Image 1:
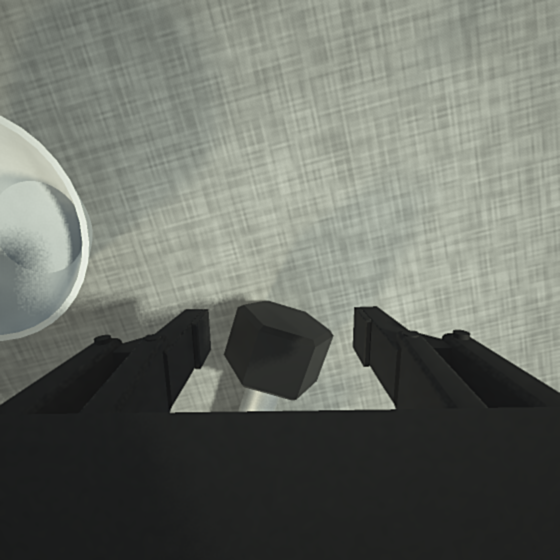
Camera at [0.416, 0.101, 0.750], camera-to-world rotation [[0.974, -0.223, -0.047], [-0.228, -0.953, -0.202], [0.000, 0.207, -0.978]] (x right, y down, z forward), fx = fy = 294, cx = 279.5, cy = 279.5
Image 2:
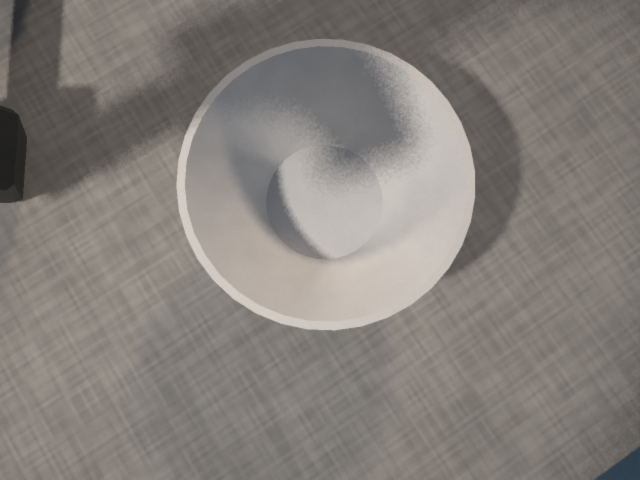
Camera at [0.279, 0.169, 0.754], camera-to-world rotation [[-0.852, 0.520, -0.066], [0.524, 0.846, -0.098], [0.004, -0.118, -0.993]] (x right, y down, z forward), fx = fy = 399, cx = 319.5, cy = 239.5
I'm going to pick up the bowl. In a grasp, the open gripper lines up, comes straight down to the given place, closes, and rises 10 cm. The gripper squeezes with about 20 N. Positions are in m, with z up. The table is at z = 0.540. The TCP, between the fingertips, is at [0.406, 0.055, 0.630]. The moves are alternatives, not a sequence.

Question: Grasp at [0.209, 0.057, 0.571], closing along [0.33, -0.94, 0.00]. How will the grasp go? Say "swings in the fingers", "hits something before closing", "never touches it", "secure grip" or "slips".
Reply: hits something before closing

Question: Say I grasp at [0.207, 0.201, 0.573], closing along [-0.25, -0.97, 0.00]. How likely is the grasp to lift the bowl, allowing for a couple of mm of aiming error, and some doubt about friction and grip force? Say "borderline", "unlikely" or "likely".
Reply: unlikely
